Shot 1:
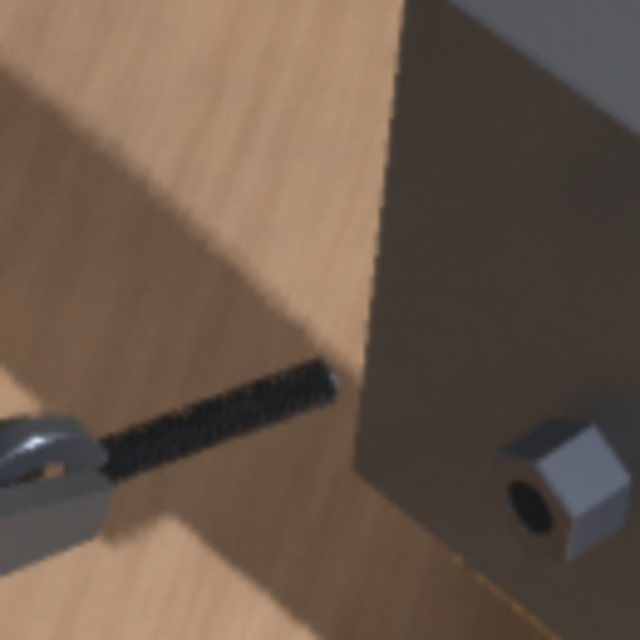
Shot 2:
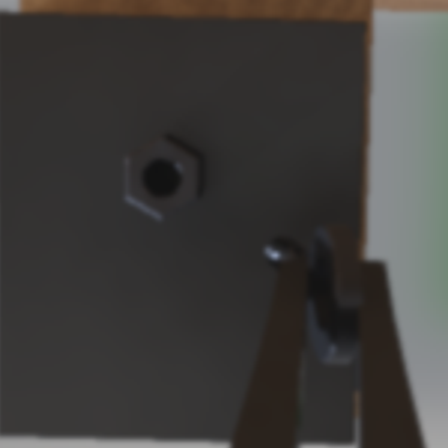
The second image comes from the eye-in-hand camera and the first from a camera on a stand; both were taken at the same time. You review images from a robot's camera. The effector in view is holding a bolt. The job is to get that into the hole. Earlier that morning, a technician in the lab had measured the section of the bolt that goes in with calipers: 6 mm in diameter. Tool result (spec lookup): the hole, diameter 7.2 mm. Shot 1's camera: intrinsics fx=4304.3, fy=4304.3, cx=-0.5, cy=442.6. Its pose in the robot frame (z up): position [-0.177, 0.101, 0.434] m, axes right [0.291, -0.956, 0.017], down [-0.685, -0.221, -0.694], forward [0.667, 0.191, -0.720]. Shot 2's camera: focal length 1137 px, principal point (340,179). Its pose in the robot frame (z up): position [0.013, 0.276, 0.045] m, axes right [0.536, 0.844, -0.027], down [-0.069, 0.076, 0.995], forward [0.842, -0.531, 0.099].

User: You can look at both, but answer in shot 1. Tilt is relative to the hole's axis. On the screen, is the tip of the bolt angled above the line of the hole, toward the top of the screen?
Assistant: No
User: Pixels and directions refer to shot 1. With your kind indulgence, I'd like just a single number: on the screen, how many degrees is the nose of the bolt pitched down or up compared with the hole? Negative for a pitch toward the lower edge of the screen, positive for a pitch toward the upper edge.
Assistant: -11°
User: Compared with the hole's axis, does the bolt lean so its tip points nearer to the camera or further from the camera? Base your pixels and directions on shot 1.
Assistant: nearer
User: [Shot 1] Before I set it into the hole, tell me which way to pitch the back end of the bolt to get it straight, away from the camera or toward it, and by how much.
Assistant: Toward the camera by 8°
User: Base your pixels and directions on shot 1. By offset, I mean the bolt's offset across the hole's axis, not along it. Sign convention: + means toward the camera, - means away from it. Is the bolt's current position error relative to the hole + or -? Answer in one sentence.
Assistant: The error is -.
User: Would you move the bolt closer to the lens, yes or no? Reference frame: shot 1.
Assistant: Yes
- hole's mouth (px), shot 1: (529,508)
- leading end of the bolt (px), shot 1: (327,379)
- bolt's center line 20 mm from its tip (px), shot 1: (176,435)
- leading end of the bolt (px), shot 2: (281,252)
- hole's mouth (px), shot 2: (161,178)
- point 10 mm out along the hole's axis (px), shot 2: (152,183)
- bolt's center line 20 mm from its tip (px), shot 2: (305,271)
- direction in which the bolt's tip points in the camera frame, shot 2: [-0.24, -0.09, 0.97]
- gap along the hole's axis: 12.0 mm
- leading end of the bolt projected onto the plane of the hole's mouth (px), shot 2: (284,242)
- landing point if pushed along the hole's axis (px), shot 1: (400,333)
